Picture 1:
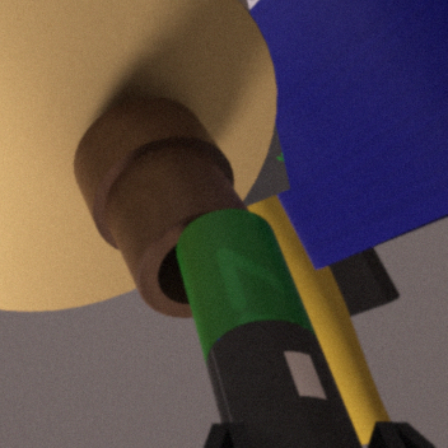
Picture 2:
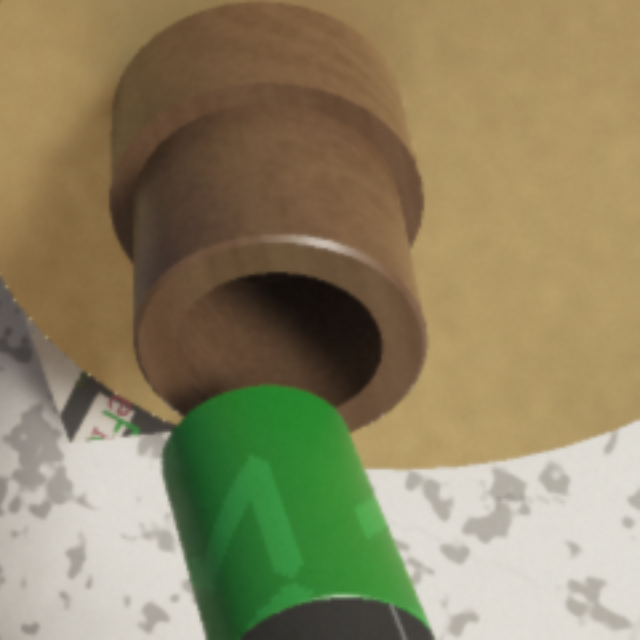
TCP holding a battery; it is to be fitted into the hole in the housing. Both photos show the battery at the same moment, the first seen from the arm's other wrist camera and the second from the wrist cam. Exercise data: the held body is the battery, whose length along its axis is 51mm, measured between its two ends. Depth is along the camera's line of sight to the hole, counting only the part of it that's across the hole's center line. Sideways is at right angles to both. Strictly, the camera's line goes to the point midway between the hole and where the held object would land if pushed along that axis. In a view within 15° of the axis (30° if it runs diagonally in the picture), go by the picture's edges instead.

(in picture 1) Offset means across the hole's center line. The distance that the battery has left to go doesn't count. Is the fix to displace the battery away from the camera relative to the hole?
Yes
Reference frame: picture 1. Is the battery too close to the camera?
Yes.
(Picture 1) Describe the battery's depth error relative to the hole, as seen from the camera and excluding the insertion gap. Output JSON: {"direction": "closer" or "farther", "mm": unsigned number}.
{"direction": "closer", "mm": 6.3}
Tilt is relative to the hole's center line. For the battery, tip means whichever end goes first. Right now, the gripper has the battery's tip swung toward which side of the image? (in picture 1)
Right
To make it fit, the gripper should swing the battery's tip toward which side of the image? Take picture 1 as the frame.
Left
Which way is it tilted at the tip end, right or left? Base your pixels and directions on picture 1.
right
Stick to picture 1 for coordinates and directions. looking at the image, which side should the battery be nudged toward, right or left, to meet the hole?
left
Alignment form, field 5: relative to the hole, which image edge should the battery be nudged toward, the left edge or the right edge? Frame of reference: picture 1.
Left edge
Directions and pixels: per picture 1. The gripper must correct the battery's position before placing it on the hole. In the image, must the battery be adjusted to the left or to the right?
To the left
